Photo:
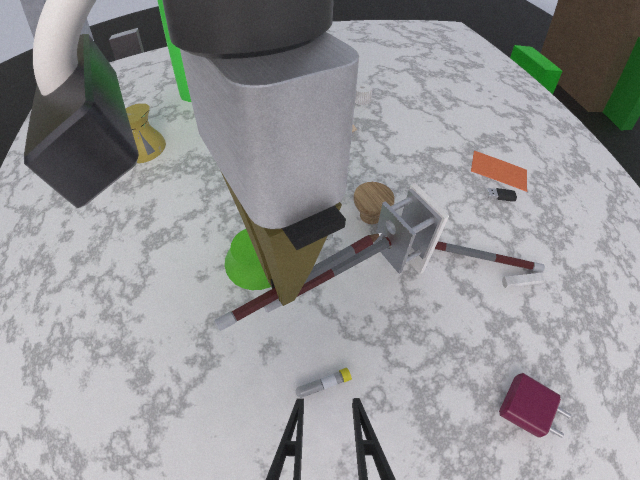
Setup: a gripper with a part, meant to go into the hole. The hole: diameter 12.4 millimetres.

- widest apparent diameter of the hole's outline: 16 px
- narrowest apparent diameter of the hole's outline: 8 px
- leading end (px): x=381, y=233
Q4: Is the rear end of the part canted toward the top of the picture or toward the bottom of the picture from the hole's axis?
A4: down
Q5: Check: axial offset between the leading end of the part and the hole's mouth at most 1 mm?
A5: no
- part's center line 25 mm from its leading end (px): x=355, y=248
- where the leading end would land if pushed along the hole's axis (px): x=389, y=228
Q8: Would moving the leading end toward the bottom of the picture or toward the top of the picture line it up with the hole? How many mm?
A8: 0.7 mm up
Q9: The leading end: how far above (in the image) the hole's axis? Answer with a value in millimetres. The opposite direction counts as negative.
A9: -0.7
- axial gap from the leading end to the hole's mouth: 8.7 mm
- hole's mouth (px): x=390, y=227
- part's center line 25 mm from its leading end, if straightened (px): x=354, y=247
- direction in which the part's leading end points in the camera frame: [0.84, -0.45, 0.30]
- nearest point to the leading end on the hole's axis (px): x=382, y=231
